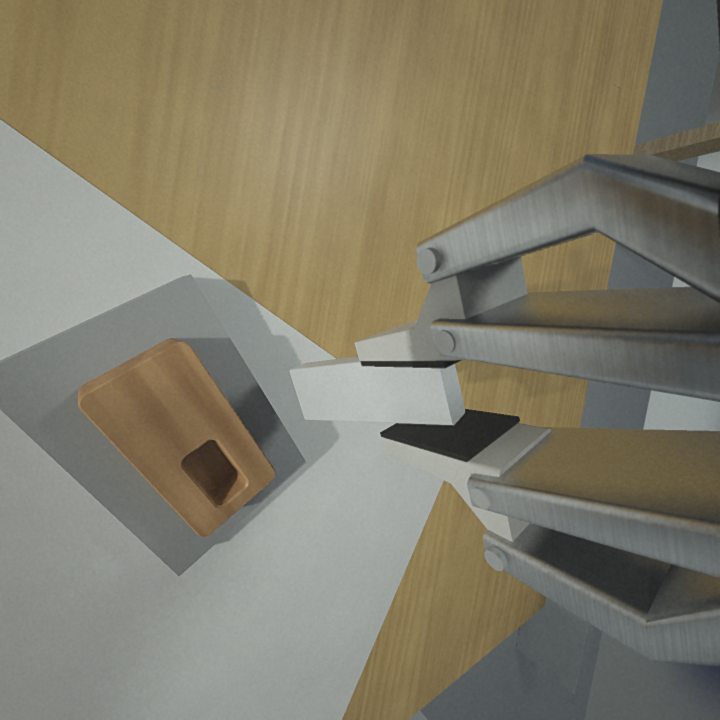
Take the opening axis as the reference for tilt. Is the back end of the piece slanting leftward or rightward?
It slants rightward.
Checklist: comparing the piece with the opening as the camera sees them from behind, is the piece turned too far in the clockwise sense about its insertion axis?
Yes
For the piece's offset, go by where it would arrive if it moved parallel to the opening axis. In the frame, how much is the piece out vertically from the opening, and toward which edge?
23.7 mm, toward the top edge
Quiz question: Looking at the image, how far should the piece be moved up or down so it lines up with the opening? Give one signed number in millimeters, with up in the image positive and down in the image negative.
-23.7 mm
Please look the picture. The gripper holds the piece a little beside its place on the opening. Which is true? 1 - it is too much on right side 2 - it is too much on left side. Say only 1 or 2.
1
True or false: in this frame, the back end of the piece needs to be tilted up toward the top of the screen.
False
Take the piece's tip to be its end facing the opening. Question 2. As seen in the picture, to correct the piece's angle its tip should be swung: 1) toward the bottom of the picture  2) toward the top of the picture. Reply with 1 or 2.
2
